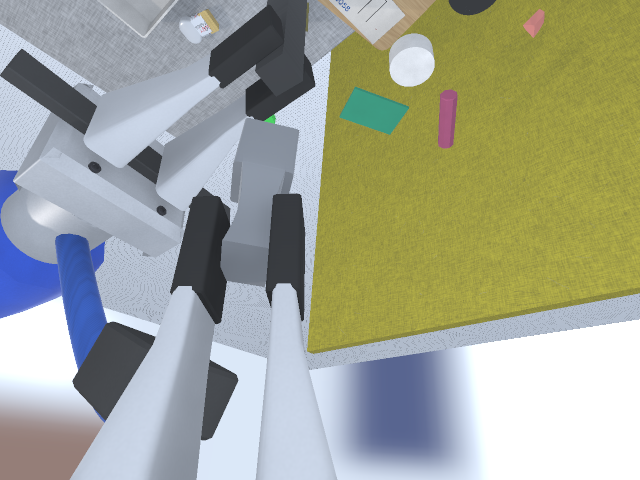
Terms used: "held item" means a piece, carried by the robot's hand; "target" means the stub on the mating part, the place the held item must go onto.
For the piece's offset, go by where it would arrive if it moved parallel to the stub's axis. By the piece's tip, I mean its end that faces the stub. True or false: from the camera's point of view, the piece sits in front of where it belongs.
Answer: False
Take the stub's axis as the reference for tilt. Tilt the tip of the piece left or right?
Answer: Left
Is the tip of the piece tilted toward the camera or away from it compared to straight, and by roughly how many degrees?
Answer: Away from the camera, 3°
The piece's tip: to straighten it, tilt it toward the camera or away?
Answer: Toward, by 3°.
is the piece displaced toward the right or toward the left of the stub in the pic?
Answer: toward the left
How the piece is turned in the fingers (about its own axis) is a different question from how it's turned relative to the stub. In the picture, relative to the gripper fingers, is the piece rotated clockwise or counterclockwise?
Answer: It's rotated clockwise.
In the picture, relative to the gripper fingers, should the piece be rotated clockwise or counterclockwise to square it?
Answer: It should be rotated counterclockwise.
